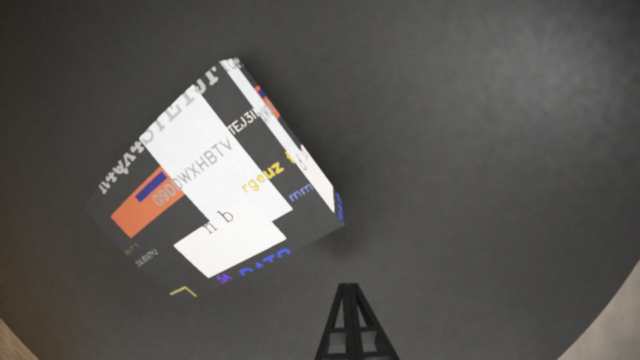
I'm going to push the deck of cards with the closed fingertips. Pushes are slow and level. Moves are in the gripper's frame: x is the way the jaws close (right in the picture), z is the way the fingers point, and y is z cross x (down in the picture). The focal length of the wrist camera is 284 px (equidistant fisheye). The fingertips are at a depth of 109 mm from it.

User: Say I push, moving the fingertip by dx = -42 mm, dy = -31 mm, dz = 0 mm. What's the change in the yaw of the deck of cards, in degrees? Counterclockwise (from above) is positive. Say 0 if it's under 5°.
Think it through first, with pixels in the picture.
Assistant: The push goes from (347, 286) to (231, 227).
In the picture, it goes mostly left.
The center of mass is at (196, 204).
The push's line passes through the center of mass.
Pushing left, through the center of mass, slides it with almost no turn.
Answer: 0
